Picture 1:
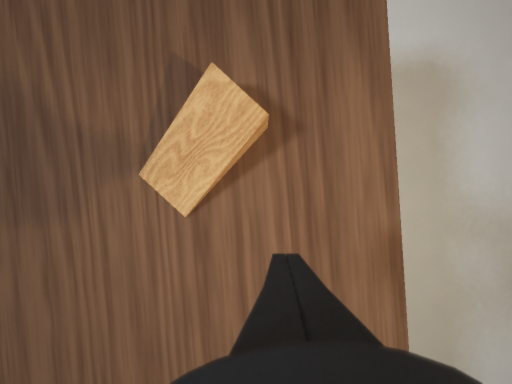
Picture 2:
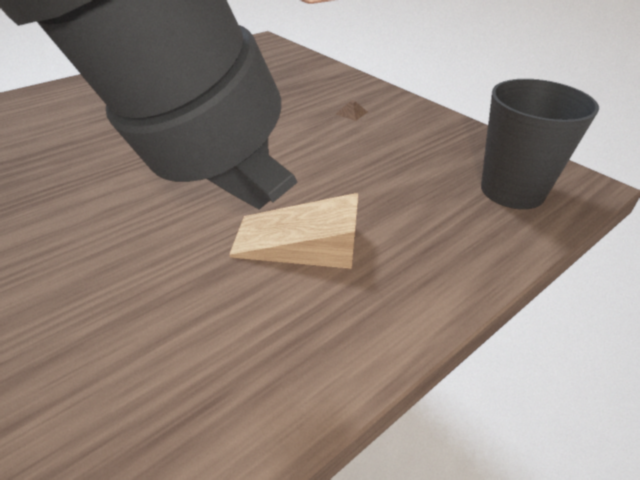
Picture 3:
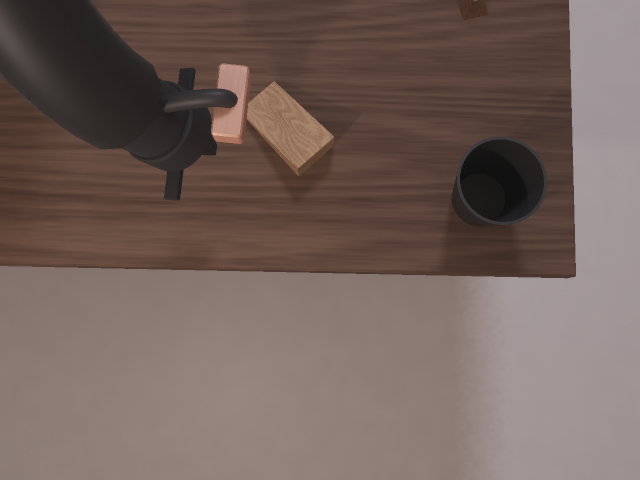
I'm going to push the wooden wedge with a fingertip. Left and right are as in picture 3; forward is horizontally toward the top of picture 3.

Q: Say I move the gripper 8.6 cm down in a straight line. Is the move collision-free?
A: Yes.
